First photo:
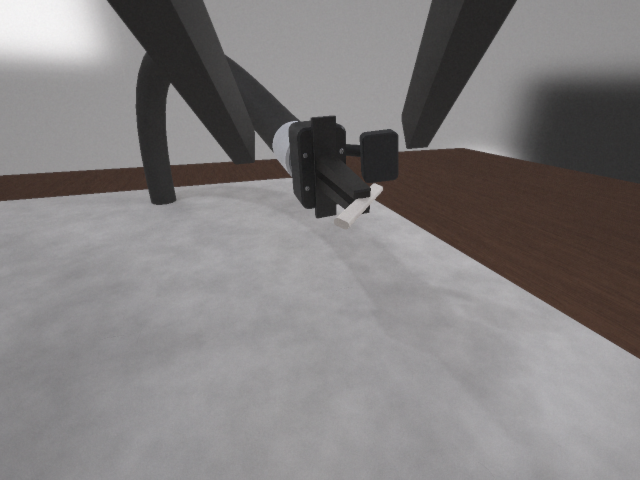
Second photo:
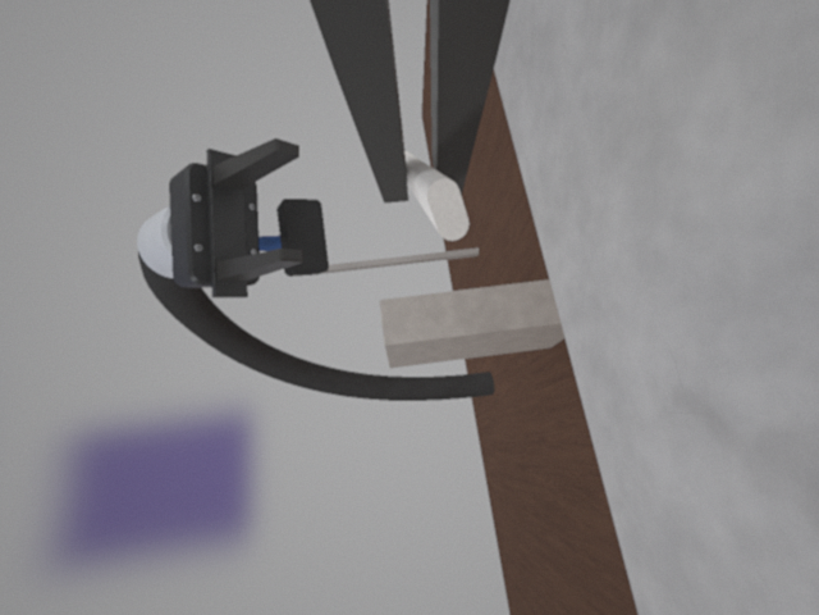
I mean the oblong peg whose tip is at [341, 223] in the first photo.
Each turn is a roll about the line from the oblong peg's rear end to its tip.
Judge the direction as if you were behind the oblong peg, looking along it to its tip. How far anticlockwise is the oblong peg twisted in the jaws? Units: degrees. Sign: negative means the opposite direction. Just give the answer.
16
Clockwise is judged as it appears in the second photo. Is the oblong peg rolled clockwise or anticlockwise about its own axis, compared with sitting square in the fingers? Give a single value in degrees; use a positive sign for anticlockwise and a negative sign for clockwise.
16
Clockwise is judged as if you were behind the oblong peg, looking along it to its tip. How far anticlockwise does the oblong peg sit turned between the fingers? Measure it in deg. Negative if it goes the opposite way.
16
